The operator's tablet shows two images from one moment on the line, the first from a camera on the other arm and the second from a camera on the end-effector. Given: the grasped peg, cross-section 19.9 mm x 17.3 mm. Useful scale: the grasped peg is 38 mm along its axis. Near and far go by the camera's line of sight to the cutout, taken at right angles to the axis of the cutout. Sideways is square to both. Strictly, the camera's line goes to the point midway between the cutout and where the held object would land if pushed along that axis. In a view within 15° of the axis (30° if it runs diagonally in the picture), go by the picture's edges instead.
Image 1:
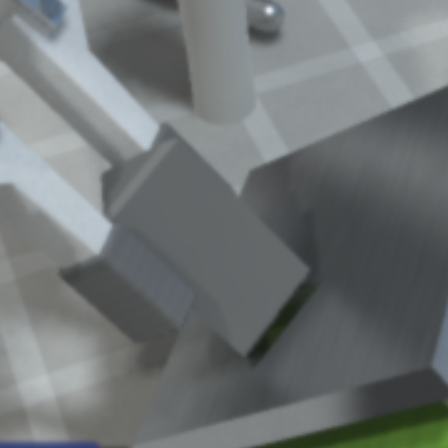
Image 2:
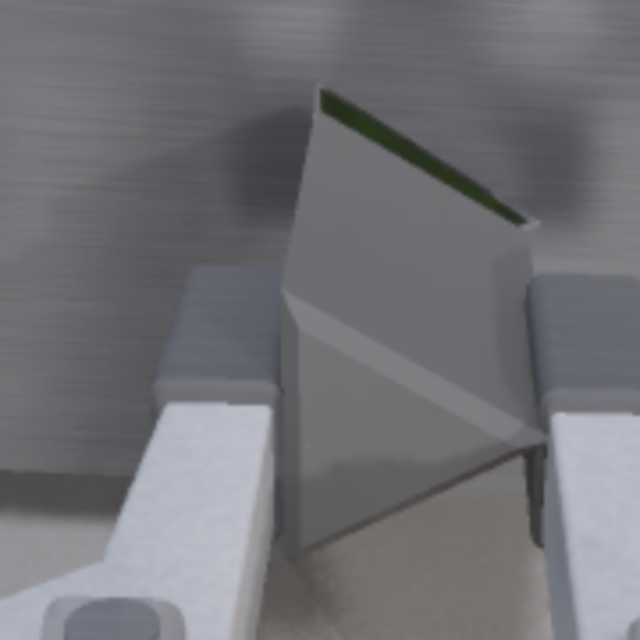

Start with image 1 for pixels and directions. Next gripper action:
Roll the grasped peg 2 deg clockwise, as seen from its tail end. Then guide it straight in.
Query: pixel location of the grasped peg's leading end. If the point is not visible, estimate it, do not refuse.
[265, 312]
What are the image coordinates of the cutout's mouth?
[271, 317]
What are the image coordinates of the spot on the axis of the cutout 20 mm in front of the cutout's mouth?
[199, 248]
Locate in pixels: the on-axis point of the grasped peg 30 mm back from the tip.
[153, 205]
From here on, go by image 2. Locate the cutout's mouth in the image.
[387, 215]
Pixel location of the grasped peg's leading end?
[387, 224]
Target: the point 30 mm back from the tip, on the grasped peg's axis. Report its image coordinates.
[376, 389]
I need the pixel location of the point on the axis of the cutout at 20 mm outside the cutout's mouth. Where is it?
[381, 315]
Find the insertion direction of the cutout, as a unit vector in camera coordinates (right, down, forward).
[0.03, -0.50, 0.87]
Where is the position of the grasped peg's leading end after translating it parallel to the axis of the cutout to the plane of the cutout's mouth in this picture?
[387, 216]
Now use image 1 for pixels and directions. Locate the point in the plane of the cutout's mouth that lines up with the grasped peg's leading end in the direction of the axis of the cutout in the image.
[271, 317]
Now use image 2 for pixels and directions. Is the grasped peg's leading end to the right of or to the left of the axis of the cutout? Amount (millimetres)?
0.0 mm
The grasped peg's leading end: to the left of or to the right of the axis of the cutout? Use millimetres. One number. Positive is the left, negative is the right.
0.0
